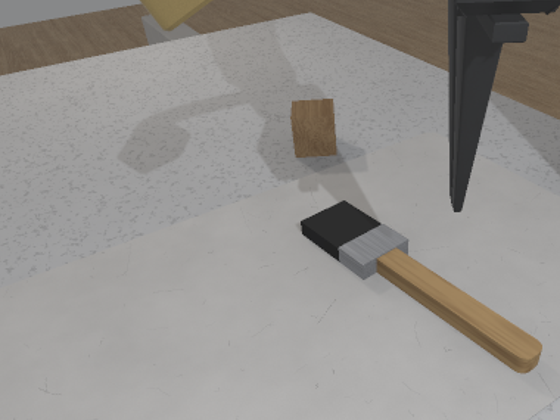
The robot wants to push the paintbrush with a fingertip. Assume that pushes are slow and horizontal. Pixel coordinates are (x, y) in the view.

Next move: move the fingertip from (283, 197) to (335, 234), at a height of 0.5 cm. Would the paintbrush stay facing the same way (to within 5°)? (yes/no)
yes
